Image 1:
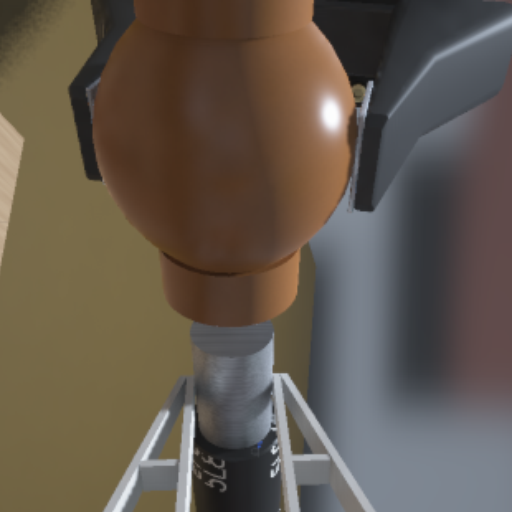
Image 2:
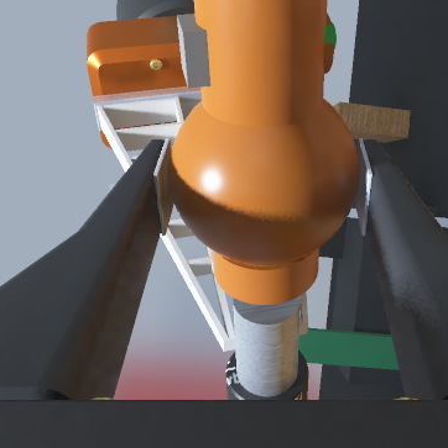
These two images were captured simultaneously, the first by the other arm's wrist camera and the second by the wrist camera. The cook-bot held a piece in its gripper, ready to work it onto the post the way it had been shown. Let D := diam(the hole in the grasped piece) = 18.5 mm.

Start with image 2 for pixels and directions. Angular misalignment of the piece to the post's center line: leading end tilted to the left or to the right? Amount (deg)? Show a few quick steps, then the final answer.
Leading end at (266, 267)
50 mm back along its center line: (262, 92)
If it were straight, that would be at (264, 92)
The difference has a component of 2.0 px to the left
At about 4.63 px/mm, that's 2.0 / 4.63 = 0.4 mm
Its rear end leans asin(0.4 / 50) = 0° that way
Answer: 0°

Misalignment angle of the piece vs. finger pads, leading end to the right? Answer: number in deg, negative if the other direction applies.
0
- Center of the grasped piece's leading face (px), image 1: (230, 286)
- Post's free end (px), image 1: (232, 330)
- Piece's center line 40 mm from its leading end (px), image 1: (226, 76)
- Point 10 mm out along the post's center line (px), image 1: (230, 292)
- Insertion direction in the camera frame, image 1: [-0.02, 0.71, 0.71]
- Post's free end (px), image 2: (266, 298)
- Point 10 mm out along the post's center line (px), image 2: (266, 271)
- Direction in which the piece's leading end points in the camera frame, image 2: [0.01, 0.86, 0.51]
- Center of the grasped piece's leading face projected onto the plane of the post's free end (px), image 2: (266, 298)
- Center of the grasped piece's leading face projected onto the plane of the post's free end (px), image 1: (232, 330)
